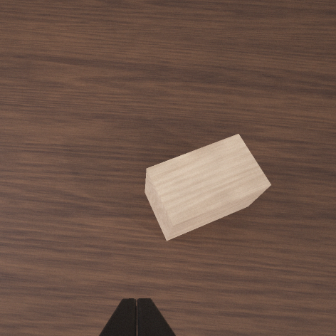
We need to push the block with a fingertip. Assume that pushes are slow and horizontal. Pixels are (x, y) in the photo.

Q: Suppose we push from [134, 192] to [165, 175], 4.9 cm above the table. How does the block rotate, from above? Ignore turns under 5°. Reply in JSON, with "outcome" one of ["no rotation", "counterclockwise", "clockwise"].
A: {"outcome": "clockwise"}

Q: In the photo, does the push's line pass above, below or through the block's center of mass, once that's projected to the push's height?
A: Above it

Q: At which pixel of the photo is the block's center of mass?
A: [201, 189]
